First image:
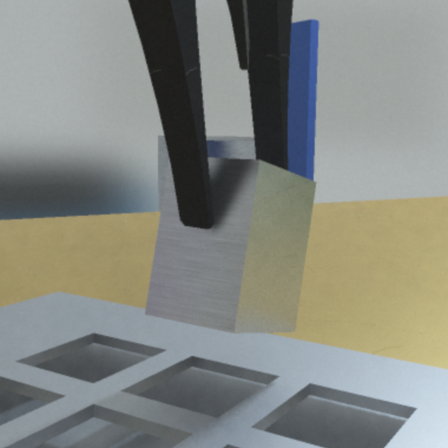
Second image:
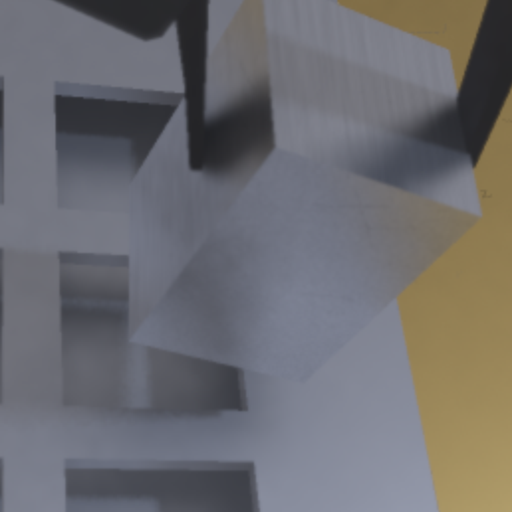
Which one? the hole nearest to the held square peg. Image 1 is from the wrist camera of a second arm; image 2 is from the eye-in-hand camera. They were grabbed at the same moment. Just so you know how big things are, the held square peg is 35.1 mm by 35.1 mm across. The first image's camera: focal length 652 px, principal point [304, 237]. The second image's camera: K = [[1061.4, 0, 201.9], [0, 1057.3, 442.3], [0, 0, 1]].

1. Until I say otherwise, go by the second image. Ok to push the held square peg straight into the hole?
Not yet. Swing the held square peg's upper end 14° left and 5° towards the camera, pivoting on its leading end. Twist it 3° counterclockwise, as seen from its upper end. Move the held square peg 9.0 mm left and 2.4 mm towards the camera. Then slide it straight in.
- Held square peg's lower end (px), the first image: [222, 323]
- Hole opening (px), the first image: [203, 383]
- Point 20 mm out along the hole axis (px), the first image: [203, 323]
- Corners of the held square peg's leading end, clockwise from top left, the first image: [144, 314], [212, 315], [294, 332], [234, 333]
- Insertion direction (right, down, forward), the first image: [-0.03, 0.98, 0.17]
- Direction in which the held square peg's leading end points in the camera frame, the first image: [-0.14, 0.99, -0.05]
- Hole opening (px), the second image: [151, 329]
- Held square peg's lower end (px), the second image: [216, 283]
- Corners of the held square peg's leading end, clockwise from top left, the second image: [129, 185], [290, 234], [303, 383], [128, 341]
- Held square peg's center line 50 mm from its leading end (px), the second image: [366, 99]
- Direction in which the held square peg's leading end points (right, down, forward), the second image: [-0.44, 0.44, 0.79]
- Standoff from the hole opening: 17.5 mm
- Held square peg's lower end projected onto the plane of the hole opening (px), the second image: [197, 334]
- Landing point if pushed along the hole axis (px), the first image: [221, 374]

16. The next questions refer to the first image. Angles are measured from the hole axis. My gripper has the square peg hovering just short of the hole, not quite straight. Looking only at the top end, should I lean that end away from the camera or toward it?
Toward the camera.

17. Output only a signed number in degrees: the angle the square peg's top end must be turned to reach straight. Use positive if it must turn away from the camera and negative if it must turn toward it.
-12

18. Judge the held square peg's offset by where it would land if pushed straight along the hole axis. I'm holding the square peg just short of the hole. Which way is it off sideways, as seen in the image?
Right.

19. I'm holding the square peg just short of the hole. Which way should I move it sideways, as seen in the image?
Left.
